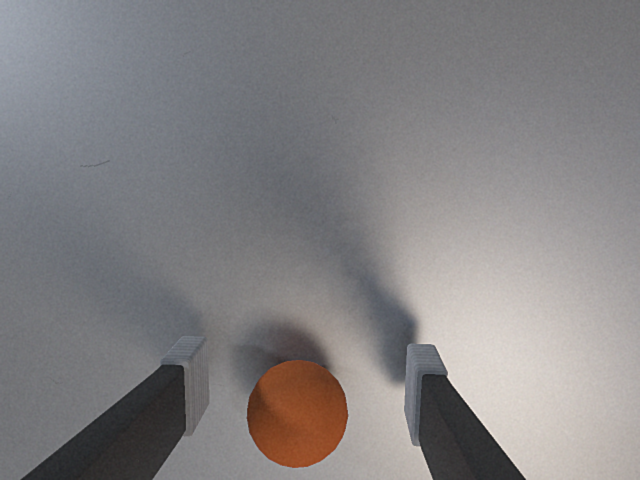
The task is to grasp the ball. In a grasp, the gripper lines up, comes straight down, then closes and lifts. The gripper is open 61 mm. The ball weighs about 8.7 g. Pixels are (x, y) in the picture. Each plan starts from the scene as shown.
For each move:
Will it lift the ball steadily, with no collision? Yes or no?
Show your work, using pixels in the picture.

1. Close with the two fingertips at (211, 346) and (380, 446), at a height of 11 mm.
Way in: clear.
The fingers overlap it by 19 mm from their tips.
Width at the pads: 29 mm
Once gripped, the pads press on it head-on.
Weight: about 8.7 g
Center of mass: (297, 411), 2 mm horizontally from the middle of where it's gripped
The pads can hold that.
Answer: Yes

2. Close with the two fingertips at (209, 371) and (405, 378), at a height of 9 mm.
Way in: clear.
The fingers overlap it by 21 mm from their tips.
Width at the pads: 30 mm
Once gripped, the pads press on it head-on.
Weight: about 8.7 g
Center of mass: (297, 411), 8 mm horizontally from the middle of where it's gripped
The pads can hold that.
Answer: Yes
